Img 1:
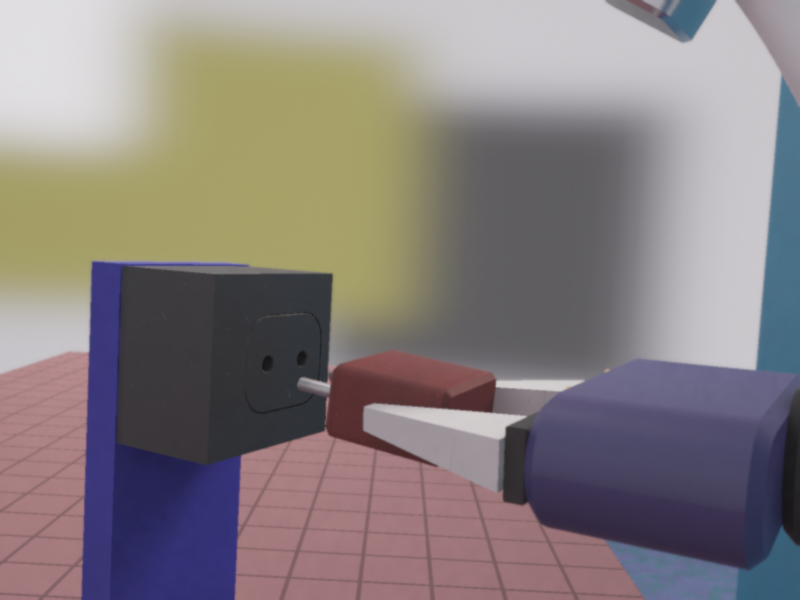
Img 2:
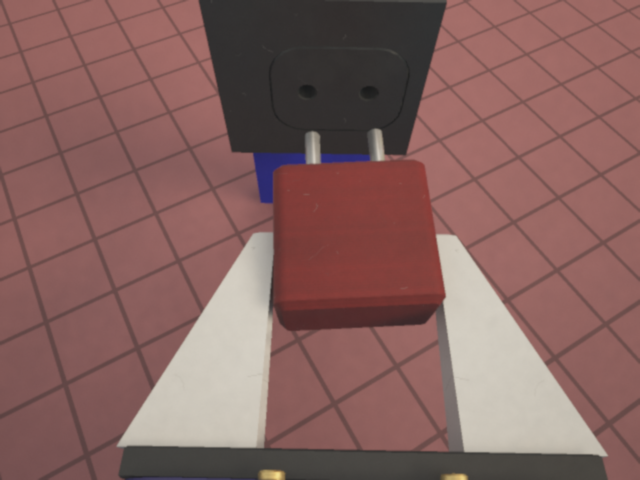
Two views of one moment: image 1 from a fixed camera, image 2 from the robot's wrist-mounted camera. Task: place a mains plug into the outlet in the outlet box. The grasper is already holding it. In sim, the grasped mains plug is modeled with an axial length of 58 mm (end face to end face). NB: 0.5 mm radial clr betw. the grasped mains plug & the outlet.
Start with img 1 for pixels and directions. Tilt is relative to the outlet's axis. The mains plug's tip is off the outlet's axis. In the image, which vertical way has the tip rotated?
Up
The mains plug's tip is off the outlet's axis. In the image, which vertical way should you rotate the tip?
Down
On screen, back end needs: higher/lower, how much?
Higher, 4°
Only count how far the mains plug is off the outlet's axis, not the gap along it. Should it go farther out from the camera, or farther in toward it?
Farther in toward the camera, 3 mm.
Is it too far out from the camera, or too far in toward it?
Too far out from the camera, 3 mm.
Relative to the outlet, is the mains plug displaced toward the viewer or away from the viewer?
Away from the viewer
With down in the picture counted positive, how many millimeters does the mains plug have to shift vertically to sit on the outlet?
-4 mm
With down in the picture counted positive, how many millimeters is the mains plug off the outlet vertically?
4 mm
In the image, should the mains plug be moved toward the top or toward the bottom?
Top
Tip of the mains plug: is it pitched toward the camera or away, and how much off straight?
Toward, 4°
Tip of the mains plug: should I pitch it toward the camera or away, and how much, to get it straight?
Away, 4°
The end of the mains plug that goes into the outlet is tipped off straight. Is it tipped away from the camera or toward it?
toward
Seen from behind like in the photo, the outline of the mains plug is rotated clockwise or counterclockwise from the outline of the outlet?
counterclockwise
